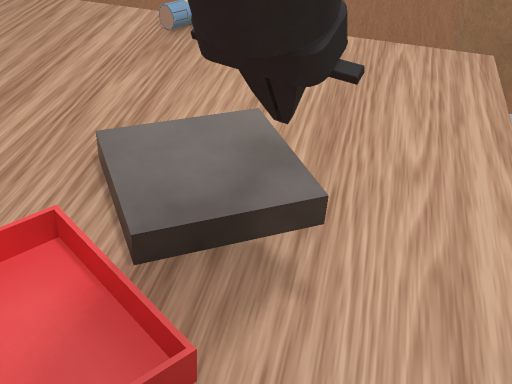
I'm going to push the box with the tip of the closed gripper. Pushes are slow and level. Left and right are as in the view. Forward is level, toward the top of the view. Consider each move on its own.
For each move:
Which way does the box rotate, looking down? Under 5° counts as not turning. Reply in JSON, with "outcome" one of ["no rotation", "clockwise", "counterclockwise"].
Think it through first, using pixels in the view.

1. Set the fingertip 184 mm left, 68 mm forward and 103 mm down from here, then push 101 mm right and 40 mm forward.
Center of mass: (205, 175)
Path: (43, 177) to (173, 156)
Looking along the push, its line passes 44 mm left of the center of mass.
Pushing on the left turns it clockwise.
Answer: {"outcome": "clockwise"}

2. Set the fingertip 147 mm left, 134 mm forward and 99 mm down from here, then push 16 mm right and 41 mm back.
Center of mass: (205, 175)
Path: (104, 134) to (114, 160)
Looking along the push, its line passes 65 mm right of the center of mass.
Pushing on the right turns it counterclockwise.
Answer: {"outcome": "counterclockwise"}
